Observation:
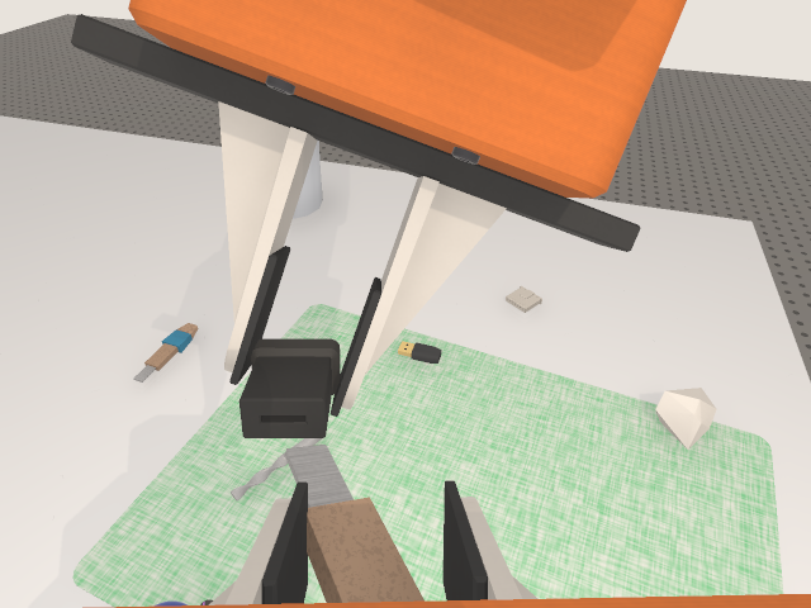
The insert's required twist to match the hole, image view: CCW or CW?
CCW
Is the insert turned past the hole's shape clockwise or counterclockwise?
clockwise
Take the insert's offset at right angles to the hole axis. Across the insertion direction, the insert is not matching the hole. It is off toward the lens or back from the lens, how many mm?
Back from the lens, 3.4 mm.
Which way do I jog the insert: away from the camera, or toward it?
toward
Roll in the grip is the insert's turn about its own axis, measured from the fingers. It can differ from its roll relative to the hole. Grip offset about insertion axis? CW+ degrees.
+17°
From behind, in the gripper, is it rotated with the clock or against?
with
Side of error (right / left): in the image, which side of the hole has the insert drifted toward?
Right
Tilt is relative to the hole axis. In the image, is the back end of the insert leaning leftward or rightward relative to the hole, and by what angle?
Rightward, 26°
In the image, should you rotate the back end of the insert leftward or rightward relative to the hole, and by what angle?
Leftward, 26°
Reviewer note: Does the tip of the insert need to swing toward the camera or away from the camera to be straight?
The tip needs to swing 4° away from the camera.
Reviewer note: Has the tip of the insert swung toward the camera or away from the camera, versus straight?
The tip has swung 4° toward the camera.
